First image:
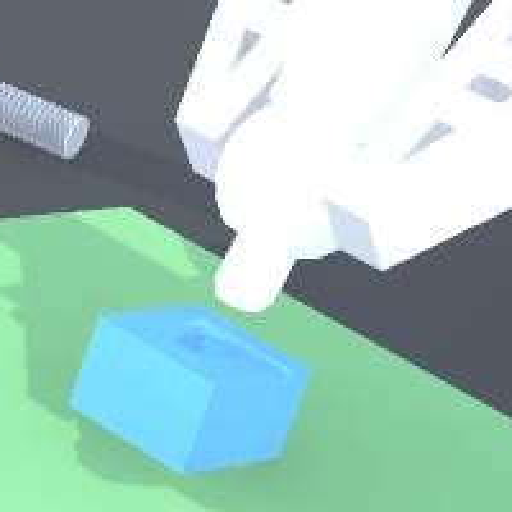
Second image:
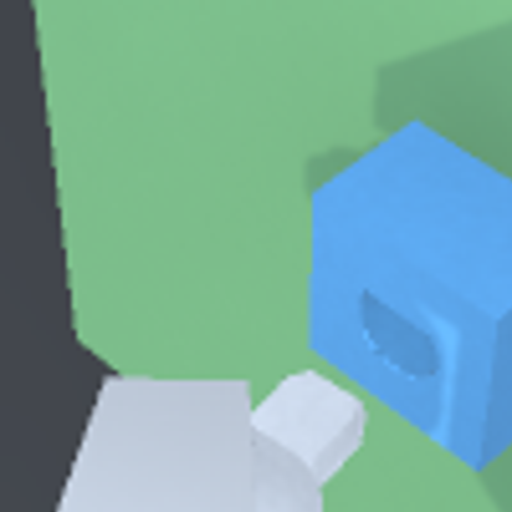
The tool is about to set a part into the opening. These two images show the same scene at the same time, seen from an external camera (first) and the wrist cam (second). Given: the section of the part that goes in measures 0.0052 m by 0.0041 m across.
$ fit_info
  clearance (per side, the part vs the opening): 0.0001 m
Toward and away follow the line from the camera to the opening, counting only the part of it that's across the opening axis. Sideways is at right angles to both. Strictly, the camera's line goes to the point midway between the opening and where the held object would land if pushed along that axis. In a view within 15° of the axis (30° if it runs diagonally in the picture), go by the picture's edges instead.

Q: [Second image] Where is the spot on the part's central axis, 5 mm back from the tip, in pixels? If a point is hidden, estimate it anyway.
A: (275, 462)
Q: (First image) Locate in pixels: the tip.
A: (236, 300)
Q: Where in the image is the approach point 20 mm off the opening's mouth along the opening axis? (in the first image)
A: (292, 109)
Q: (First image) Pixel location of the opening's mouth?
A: (205, 342)
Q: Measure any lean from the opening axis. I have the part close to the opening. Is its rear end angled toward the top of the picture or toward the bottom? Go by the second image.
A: Bottom
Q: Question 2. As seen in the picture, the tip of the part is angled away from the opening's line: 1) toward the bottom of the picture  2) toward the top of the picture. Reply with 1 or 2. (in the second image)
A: 2
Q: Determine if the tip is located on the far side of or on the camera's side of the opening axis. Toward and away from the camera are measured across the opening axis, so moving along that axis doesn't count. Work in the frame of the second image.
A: far side
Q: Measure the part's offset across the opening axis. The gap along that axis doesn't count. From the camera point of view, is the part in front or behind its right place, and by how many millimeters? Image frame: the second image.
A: Behind, 1.4 mm
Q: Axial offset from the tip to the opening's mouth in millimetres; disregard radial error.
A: 4.5 mm
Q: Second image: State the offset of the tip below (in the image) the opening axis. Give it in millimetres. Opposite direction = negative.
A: 0.5
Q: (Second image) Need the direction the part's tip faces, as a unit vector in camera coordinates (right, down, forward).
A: [0.62, -0.62, 0.49]
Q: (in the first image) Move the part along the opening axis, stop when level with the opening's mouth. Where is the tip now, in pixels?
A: (217, 350)
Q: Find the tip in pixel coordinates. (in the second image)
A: (335, 397)
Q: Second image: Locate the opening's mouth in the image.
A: (396, 335)
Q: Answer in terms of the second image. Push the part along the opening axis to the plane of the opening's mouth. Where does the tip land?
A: (393, 351)
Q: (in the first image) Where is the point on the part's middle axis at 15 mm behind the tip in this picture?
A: (326, 130)
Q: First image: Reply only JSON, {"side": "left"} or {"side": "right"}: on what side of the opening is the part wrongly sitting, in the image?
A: {"side": "right"}
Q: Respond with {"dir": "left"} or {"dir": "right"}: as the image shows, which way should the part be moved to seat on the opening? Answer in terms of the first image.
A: {"dir": "left"}
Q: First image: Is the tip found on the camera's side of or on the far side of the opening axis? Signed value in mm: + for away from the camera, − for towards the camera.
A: -0.9
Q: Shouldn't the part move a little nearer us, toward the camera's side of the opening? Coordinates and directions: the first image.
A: No
